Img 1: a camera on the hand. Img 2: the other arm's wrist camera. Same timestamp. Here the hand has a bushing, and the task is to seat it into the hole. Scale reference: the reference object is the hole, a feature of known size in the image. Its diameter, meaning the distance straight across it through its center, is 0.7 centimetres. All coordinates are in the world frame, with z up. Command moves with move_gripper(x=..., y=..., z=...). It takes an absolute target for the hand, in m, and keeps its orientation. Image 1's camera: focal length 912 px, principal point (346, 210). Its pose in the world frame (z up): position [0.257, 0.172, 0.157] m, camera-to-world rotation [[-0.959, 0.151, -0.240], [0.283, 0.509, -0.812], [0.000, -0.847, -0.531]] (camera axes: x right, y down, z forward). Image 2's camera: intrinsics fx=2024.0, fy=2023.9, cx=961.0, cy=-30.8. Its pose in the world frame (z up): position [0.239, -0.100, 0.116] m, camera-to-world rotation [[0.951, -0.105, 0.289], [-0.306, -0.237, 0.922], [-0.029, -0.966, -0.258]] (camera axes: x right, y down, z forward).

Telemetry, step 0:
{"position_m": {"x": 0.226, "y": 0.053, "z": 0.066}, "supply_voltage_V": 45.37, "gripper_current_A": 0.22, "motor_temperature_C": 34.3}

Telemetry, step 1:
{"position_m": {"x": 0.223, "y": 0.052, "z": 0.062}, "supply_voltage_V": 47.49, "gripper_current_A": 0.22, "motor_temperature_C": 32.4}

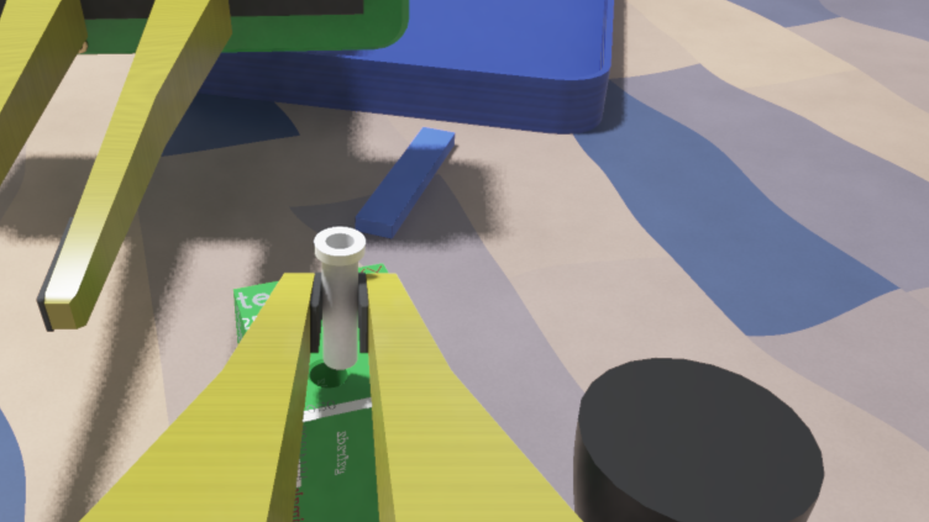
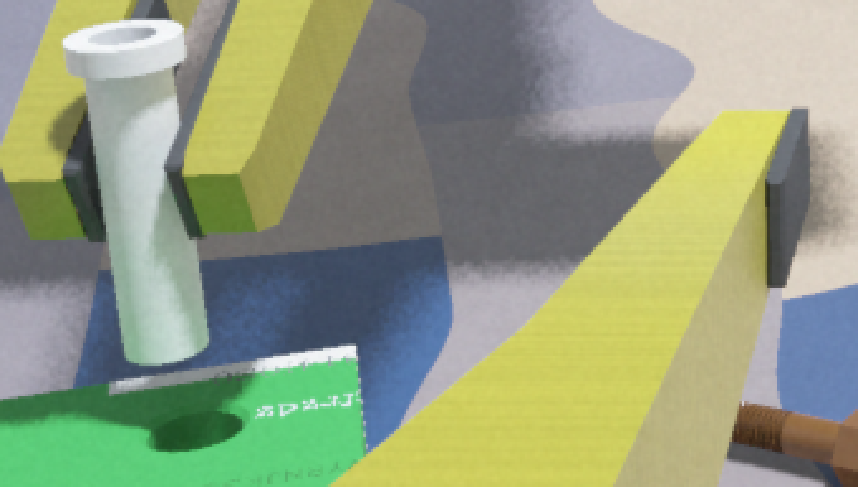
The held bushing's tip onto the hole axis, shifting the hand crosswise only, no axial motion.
move_gripper(x=0.224, y=0.049, z=0.062)
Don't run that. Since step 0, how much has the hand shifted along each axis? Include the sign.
{"x": -0.003, "y": -0.001, "z": -0.004}
